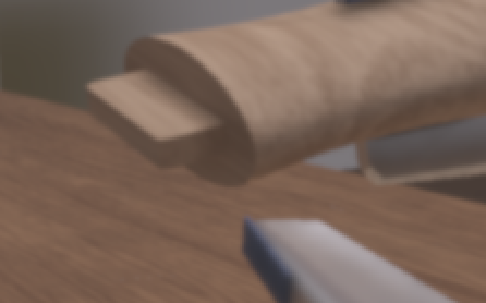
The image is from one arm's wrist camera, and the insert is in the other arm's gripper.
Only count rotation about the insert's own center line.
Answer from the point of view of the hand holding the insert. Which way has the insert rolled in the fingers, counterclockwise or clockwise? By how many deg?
14° counterclockwise
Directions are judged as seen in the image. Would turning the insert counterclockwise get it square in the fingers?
yes
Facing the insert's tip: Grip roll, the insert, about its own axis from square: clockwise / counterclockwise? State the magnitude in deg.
14° clockwise
